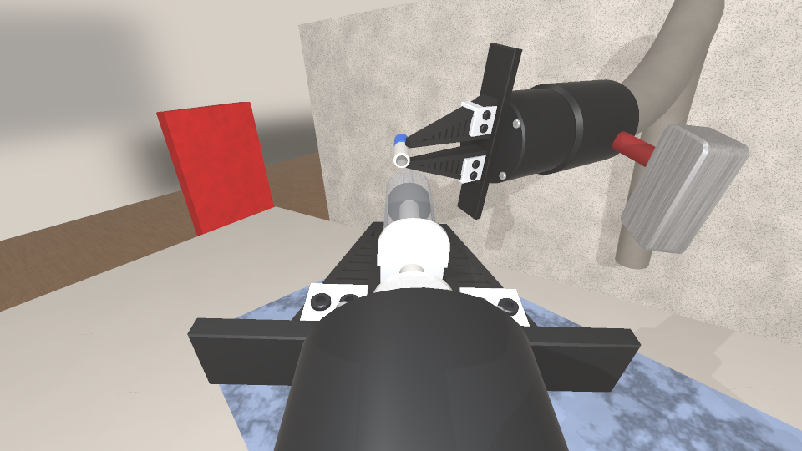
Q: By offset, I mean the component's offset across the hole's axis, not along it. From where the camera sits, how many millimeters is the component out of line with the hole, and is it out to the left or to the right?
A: 3.1 mm, to the right
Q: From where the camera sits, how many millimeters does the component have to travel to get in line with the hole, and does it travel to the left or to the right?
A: 3.1 mm, to the left
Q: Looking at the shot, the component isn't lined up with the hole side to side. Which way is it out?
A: Right
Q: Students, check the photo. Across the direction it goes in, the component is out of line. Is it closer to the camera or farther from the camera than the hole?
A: Farther
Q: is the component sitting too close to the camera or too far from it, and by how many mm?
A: too far from the camera, 1.4 mm
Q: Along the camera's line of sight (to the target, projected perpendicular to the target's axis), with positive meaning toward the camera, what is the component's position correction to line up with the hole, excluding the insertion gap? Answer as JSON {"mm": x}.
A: {"mm": 1.4}
